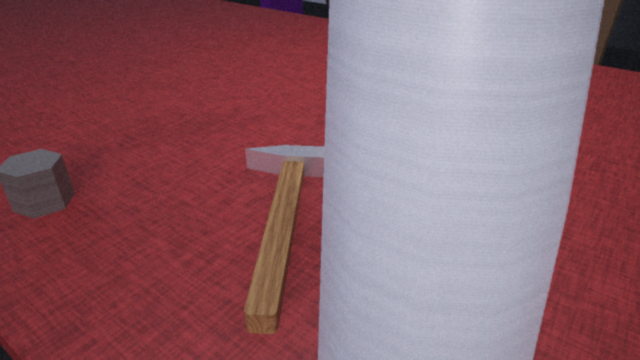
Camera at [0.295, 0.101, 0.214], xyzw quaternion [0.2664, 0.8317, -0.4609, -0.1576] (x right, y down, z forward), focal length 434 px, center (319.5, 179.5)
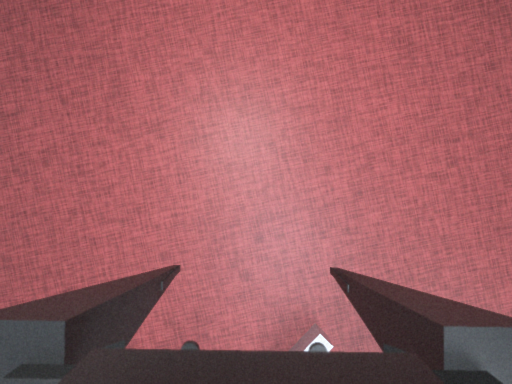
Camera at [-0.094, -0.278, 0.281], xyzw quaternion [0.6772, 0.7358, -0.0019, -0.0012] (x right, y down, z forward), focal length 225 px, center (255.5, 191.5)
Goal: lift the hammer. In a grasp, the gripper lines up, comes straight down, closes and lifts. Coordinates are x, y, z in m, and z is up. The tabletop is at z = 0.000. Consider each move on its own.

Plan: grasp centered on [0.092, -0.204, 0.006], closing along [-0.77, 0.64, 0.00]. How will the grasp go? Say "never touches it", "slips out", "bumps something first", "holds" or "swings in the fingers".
holds

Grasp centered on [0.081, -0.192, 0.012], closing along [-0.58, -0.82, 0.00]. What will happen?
It's held firmly, and lifts cleanly.

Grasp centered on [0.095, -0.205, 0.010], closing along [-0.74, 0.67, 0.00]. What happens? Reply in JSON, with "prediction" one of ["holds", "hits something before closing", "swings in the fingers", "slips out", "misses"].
{"prediction": "slips out"}

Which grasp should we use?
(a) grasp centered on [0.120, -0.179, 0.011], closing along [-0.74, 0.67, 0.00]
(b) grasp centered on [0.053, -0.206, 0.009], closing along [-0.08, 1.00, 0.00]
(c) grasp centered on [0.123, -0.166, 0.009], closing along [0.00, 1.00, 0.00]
(a)

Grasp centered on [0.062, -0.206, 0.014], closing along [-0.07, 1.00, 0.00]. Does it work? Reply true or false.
false

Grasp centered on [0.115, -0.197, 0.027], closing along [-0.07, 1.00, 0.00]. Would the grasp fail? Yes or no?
Yes

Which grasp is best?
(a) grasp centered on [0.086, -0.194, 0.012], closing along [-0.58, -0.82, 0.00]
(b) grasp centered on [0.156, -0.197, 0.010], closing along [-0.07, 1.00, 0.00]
(a)

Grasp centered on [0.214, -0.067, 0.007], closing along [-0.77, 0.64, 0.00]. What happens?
It swings in the fingers, since they grip too far from its center of mass.
